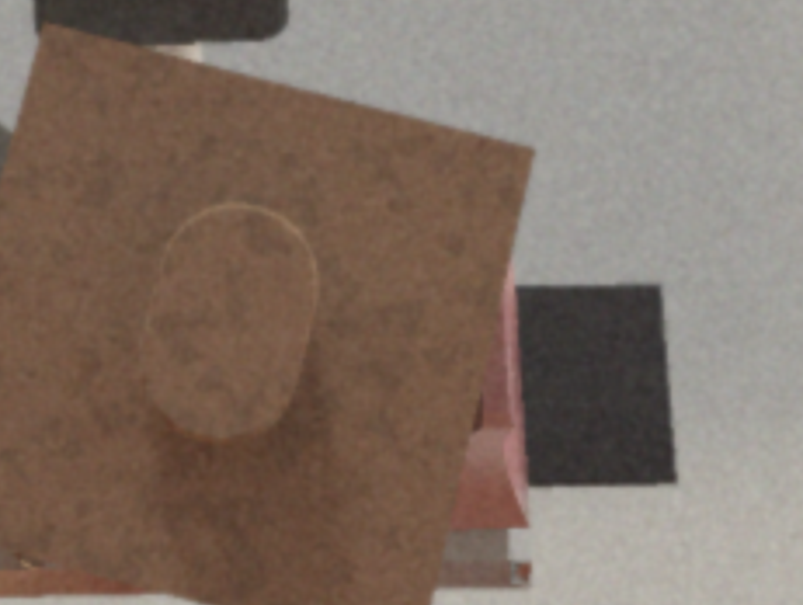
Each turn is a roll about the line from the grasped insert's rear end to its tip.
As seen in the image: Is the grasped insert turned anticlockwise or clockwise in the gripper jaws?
Clockwise
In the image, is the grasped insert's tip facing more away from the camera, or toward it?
Toward
